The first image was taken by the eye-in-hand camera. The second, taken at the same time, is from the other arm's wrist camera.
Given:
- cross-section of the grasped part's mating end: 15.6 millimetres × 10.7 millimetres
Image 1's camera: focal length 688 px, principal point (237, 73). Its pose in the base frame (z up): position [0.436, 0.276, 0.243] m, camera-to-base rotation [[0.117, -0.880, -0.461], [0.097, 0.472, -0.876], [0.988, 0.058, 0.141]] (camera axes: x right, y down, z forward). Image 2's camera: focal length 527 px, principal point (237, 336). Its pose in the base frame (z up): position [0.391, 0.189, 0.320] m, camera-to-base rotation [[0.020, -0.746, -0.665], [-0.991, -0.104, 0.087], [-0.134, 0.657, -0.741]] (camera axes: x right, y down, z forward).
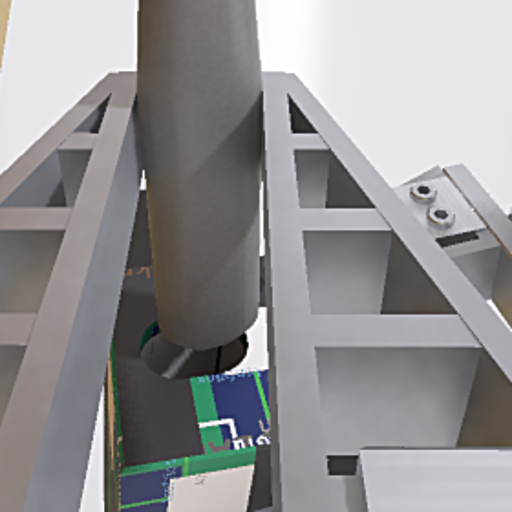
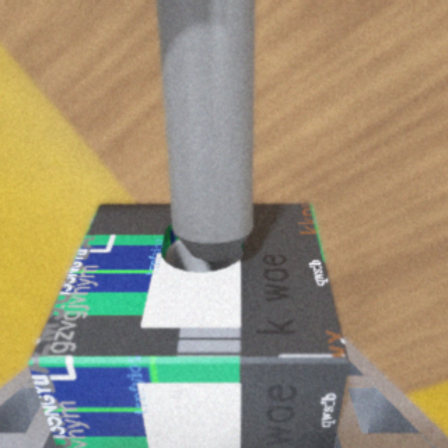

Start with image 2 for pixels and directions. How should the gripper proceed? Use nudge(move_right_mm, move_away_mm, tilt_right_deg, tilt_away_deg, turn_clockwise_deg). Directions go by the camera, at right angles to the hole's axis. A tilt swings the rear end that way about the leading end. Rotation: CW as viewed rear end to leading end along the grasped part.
nudge(-1.3, 2.6, 0, -6, 5)
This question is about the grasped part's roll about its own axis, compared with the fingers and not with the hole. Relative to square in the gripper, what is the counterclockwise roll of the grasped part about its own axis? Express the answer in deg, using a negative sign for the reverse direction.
+19
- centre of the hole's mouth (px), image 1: (194, 343)
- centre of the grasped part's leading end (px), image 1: (209, 330)
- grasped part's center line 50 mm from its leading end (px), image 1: (198, 49)
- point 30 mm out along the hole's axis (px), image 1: (209, 189)
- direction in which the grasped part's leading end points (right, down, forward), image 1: [0.00, 0.86, 0.51]
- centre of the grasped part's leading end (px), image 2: (212, 246)
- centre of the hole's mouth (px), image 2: (203, 241)
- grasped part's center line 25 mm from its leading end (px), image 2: (206, 45)
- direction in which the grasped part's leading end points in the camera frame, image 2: [0.00, 0.83, 0.56]
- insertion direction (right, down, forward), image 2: [0.00, 0.76, 0.64]
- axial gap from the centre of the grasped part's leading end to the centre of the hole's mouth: 0.6 mm
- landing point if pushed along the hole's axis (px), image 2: (212, 250)
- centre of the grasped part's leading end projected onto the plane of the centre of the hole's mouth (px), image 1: (209, 333)
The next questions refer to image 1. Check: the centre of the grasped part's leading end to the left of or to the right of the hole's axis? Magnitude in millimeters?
right, 2.1 mm
